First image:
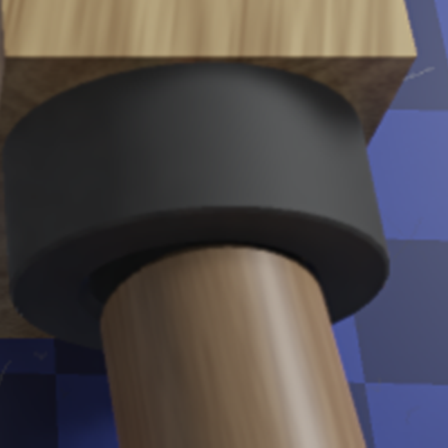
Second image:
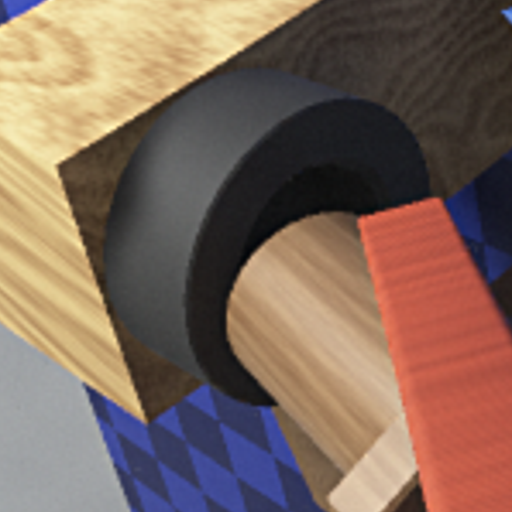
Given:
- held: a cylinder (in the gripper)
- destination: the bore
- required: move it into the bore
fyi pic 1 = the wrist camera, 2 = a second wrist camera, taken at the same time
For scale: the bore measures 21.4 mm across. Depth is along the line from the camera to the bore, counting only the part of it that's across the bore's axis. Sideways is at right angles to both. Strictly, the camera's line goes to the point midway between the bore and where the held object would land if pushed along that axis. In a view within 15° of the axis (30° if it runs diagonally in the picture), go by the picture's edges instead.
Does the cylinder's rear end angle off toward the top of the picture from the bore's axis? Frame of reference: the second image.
no
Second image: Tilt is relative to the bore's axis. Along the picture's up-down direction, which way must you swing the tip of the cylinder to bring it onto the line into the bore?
Downward
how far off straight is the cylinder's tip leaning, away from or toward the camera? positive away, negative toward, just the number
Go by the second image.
+10°
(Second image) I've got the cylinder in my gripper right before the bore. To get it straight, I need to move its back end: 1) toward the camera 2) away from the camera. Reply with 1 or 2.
2
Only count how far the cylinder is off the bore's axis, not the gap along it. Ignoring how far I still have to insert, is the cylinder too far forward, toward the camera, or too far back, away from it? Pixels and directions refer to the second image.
It's too far forward.
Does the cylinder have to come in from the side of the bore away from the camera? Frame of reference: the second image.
No
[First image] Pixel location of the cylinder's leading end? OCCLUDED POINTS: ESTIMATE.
(207, 299)
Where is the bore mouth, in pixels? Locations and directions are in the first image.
(197, 290)
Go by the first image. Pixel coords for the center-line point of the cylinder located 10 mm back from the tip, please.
(227, 392)
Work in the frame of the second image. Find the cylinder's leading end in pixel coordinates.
(305, 290)
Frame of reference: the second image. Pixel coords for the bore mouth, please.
(318, 257)
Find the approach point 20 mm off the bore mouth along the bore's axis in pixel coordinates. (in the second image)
(450, 317)
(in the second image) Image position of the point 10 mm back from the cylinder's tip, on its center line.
(350, 332)
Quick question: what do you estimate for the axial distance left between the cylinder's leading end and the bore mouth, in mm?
2.8
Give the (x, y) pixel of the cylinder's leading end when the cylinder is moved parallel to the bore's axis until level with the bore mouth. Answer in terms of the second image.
(288, 282)
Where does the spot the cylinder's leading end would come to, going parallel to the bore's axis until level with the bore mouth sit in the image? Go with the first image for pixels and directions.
(203, 271)
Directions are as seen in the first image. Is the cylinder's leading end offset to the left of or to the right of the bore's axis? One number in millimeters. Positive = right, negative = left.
+0.8
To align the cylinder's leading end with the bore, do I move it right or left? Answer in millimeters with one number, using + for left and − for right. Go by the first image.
+0.8
